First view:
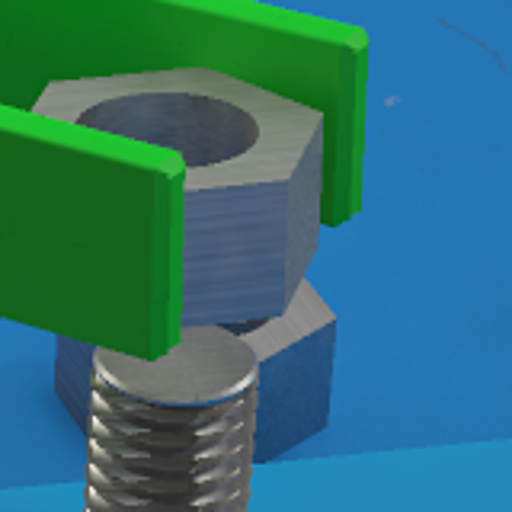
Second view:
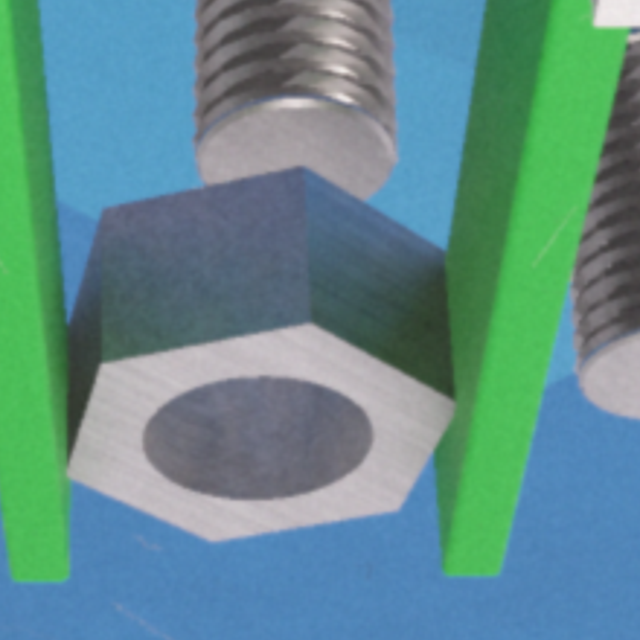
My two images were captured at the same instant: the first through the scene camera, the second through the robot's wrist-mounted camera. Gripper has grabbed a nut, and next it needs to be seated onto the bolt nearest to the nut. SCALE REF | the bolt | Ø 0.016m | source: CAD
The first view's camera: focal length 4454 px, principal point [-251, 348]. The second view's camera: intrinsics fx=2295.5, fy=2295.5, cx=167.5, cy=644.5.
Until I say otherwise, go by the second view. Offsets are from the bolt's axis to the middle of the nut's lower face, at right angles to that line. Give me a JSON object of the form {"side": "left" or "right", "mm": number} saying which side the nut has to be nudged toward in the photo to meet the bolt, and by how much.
{"side": "right", "mm": 3.3}
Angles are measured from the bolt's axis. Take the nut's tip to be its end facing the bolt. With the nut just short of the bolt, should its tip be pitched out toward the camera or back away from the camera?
Out toward the camera
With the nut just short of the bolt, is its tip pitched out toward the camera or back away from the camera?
Back away from the camera
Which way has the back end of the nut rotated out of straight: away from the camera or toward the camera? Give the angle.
Toward the camera, 3°
